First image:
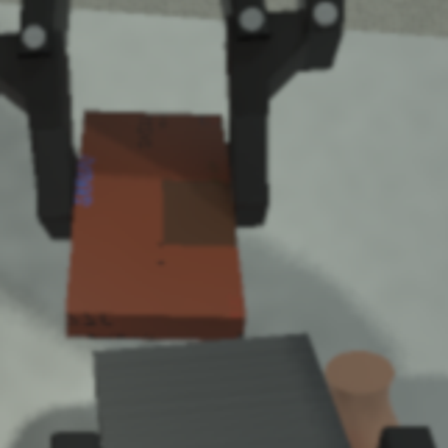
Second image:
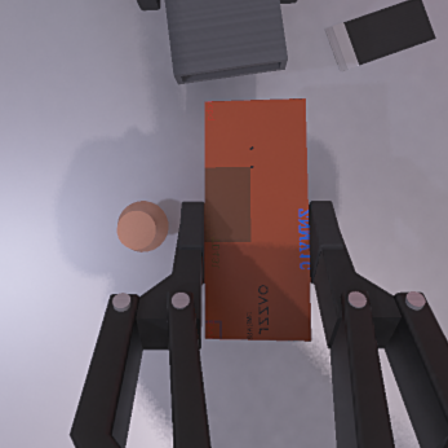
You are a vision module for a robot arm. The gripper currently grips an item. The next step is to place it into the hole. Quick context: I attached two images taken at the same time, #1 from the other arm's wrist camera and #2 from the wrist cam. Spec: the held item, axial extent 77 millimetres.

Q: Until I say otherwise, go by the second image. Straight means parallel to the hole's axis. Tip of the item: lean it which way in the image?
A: Left

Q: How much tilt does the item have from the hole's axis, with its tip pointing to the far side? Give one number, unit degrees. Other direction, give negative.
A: 1

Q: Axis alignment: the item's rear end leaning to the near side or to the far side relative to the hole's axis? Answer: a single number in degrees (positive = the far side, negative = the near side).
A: -1

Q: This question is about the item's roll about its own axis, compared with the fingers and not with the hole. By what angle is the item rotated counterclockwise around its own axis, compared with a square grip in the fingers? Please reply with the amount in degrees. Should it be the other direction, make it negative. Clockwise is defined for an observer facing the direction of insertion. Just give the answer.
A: 6
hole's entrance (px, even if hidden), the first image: (200, 365)
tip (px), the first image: (155, 328)
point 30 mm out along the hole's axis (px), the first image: (176, 266)
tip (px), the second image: (254, 102)
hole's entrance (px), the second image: (230, 72)
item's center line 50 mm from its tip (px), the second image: (256, 253)
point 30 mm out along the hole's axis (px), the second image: (242, 159)
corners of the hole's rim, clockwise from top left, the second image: (180, 76), (281, 61), (279, 68), (183, 82)
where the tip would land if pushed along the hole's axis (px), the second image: (250, 69)
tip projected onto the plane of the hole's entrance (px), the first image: (163, 368)
